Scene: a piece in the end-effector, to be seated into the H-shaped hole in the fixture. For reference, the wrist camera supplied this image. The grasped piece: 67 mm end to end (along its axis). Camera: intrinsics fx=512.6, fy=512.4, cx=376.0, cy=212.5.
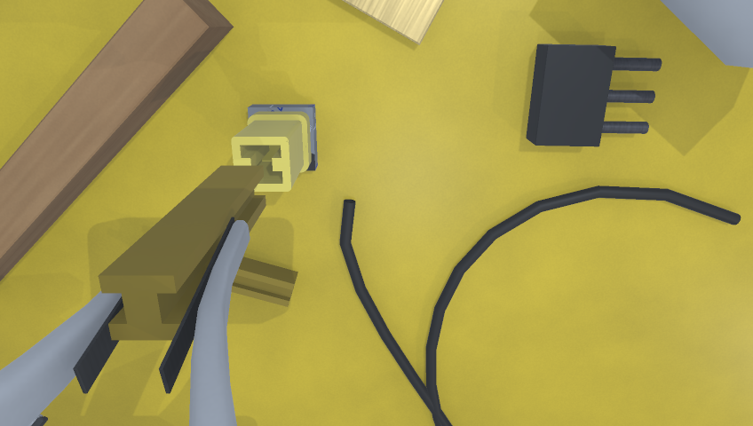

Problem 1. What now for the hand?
It's lined up and straight, so guide it straight in.
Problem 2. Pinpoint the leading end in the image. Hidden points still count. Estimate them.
(243, 185)
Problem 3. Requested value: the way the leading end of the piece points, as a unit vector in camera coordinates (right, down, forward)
[0.00, -0.34, 0.94]
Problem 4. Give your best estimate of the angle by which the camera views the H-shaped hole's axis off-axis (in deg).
19
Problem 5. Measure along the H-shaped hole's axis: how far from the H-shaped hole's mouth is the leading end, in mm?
22.8 mm
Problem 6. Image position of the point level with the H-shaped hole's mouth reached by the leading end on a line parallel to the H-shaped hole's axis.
(260, 165)
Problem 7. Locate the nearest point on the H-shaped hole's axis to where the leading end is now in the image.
(244, 185)
